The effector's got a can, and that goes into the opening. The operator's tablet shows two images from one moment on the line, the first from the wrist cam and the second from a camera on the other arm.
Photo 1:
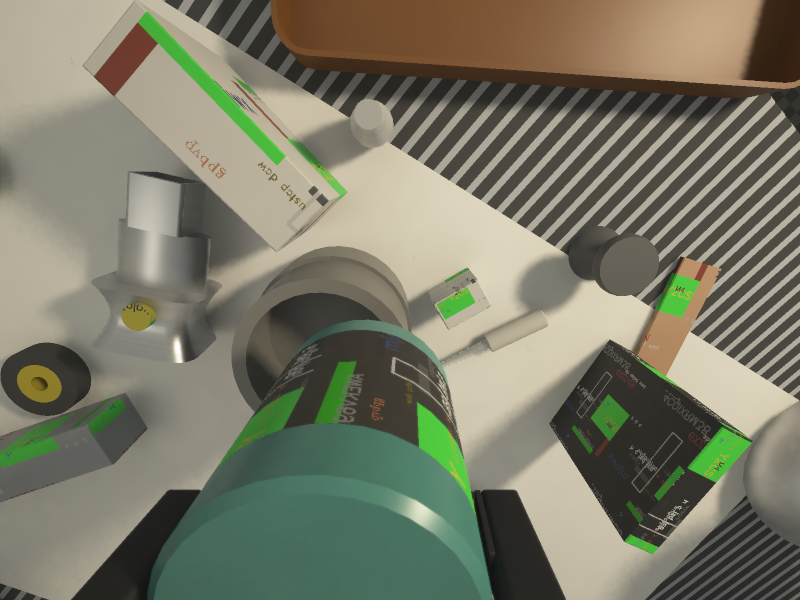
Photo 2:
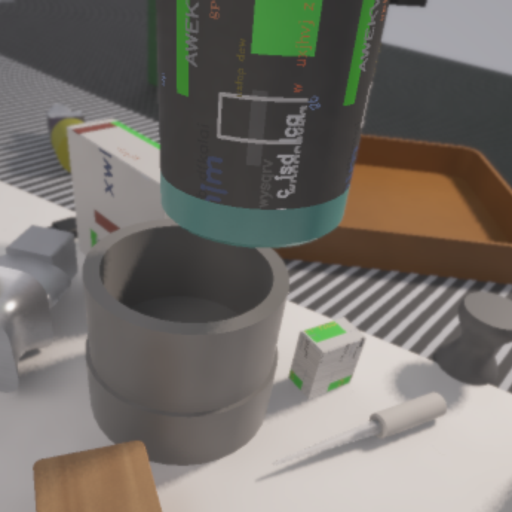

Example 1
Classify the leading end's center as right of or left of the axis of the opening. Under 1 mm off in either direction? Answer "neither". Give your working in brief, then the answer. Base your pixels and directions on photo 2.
Leading end at (251, 206), opening at (187, 268)
Gap along the axis ≈ 27.5 mm
Pushed straight in, it lands at (242, 273)
Its miss has a component of 54.5 px right
Scale that way ≈ 2.62 px/mm
Offset = 54.5 / 2.62 = 20.8 mm
Final answer: right

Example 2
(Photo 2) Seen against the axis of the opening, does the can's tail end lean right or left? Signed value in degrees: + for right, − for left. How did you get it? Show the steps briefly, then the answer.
Leading end at (251, 206)
50 mm back along its center line: (267, 41)
If it were straight, that would be at (274, 43)
The difference has a component of 7.5 px left
At about 3.51 px/mm, that's 7.5 / 3.51 = 2.1 mm
Its tail end leans asin(2.1 / 50) = 2° that way, so its leading end points right
Final answer: -2

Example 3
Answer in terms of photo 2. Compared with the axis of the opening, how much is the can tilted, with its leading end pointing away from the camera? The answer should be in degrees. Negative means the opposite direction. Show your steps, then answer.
If it were straight, the can would be seen about 64° from end-on
It's seen about 66° from end-on
Its tail end leans 66 - 64 = 2° away from the camera, so its leading end points towards the camera
Final answer: -2
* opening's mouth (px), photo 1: (322, 365)
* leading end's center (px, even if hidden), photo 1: (366, 396)
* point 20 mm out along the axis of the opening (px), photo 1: (314, 387)
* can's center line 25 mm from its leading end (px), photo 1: (359, 433)
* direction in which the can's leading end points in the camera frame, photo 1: [0.00, -0.26, 0.96]
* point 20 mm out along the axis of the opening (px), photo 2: (190, 220)
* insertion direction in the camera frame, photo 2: [-0.09, 0.75, 0.66]
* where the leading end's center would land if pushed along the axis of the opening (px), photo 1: (370, 365)

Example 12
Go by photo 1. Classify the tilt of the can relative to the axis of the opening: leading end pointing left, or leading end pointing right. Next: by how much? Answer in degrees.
3° right

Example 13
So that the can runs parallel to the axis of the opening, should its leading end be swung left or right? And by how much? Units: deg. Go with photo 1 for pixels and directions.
3° left
